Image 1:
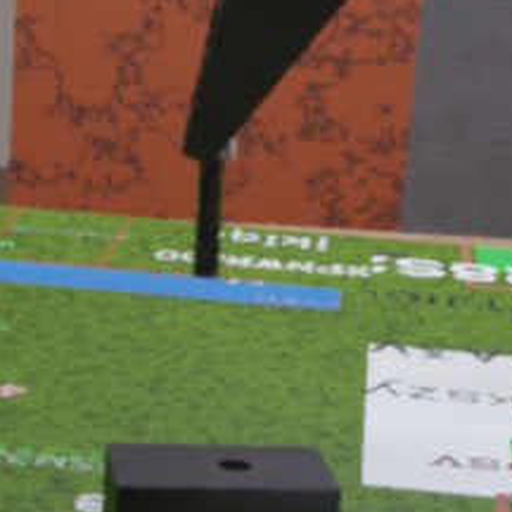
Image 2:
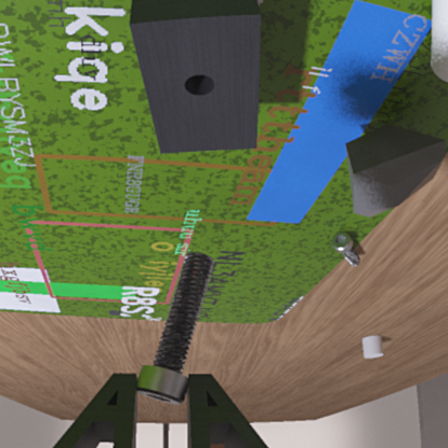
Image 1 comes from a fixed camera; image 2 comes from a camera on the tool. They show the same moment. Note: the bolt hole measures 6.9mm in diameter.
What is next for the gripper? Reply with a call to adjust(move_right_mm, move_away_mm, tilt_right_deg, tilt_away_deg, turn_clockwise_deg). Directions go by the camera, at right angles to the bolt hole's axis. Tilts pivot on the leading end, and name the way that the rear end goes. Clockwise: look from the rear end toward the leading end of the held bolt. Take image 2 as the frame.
adjust(1.0, -8.6, 16, 1, 0)
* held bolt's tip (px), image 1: [204, 278]
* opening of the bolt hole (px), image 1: [234, 465]
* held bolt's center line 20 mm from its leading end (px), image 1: [210, 179]
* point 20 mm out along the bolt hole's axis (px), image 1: [241, 372]
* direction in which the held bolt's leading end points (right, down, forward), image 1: [-0.06, 1.00, -0.02]
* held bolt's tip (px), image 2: [200, 257]
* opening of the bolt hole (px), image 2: [199, 85]
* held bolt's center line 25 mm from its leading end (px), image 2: [164, 377]
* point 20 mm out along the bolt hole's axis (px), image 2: [202, 155]
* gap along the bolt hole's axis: 3.9 cm
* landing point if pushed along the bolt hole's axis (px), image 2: [196, 110]
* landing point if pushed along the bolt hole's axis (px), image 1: [192, 462]
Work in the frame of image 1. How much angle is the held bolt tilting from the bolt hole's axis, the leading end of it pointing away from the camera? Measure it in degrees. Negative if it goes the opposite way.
-16
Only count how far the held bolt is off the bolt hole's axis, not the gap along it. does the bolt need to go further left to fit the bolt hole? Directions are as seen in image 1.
no
